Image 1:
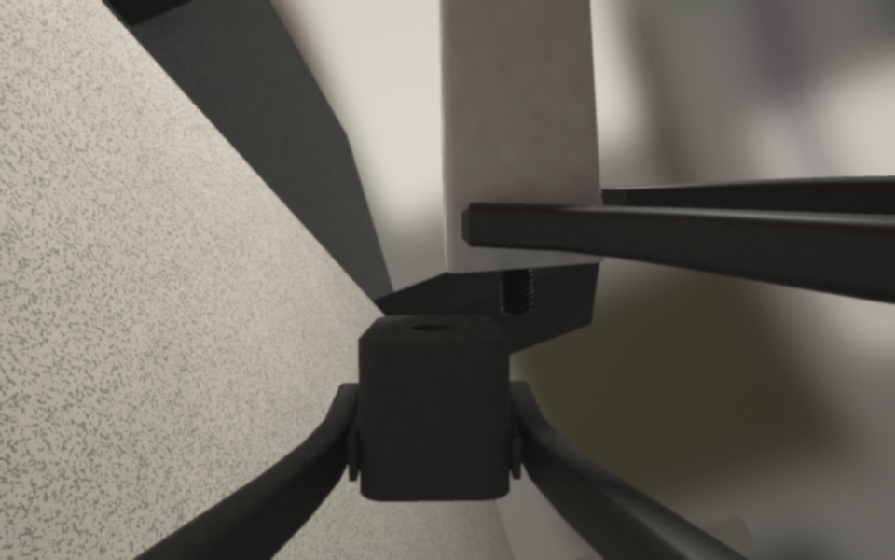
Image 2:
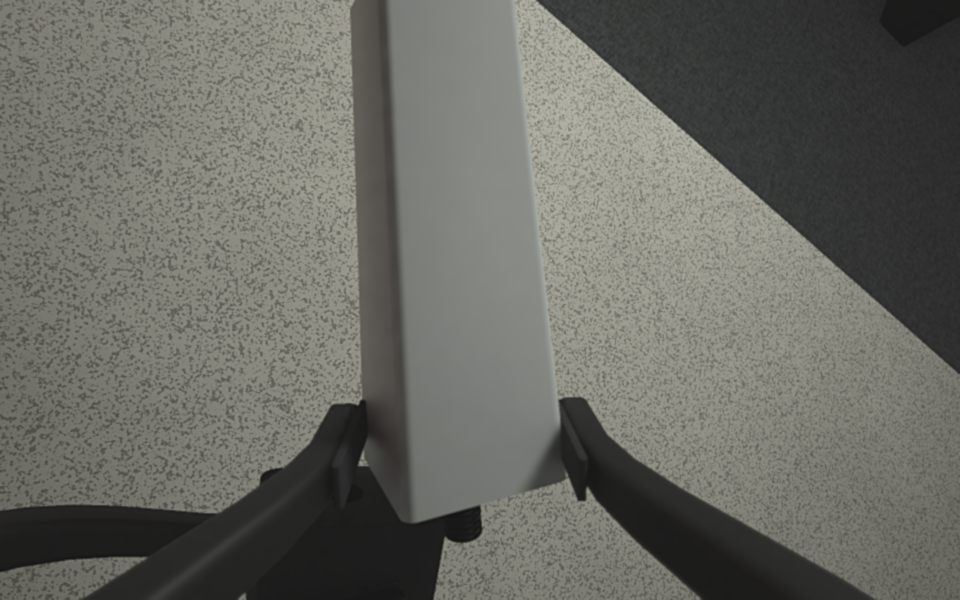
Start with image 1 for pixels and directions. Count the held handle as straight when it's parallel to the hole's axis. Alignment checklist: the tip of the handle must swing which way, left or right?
left
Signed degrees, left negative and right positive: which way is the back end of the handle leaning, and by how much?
-3°
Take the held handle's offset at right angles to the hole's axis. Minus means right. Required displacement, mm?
17.9 mm
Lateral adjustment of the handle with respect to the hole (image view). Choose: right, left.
Left
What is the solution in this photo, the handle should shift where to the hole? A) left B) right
A
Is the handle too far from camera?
Yes
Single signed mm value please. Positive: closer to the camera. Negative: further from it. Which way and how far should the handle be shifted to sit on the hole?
21.5
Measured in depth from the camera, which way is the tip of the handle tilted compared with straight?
Away from the camera
